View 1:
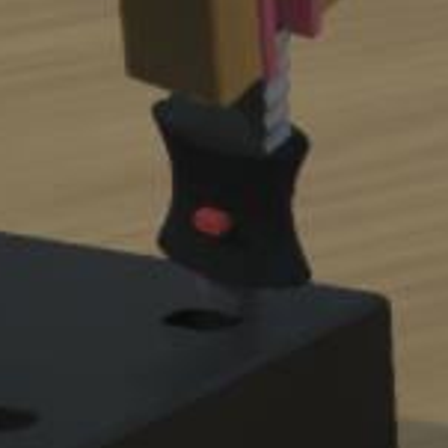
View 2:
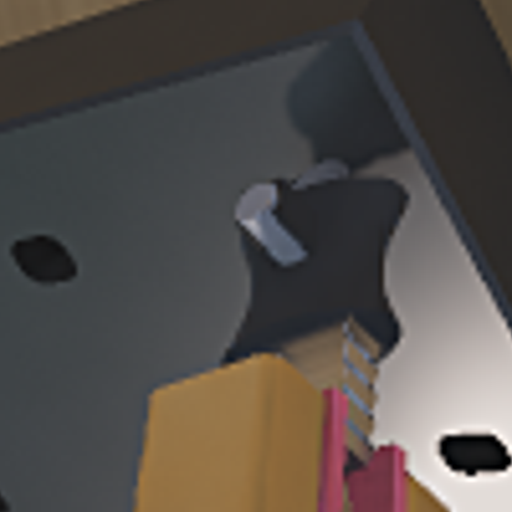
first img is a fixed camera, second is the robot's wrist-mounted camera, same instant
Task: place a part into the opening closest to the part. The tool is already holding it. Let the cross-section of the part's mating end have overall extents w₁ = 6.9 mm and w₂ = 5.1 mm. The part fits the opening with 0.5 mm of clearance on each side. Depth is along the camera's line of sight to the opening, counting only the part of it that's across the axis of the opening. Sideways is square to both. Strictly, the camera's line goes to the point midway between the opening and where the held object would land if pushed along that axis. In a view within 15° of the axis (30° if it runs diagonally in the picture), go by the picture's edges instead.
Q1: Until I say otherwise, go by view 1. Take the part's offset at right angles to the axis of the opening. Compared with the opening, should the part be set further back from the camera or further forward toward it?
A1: Further forward
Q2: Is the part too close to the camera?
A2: No.
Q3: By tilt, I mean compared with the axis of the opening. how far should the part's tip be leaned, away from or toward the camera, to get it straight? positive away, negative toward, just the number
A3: -16°
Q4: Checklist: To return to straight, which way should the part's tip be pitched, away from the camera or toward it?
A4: The tip should be pitched 16° toward the camera.
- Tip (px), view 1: [235, 307]
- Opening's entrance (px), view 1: [202, 319]
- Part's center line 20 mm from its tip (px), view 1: [230, 137]
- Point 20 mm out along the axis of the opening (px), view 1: [187, 125]
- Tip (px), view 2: [327, 174]
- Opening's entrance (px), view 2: [325, 200]
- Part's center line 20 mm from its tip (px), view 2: [309, 341]
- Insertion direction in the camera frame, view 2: [0.27, -0.52, 0.81]
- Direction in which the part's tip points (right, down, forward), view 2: [0.01, -0.62, 0.78]
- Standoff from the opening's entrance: 0.7 mm
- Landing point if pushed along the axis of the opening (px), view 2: [330, 170]
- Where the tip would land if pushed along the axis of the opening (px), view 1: [236, 314]
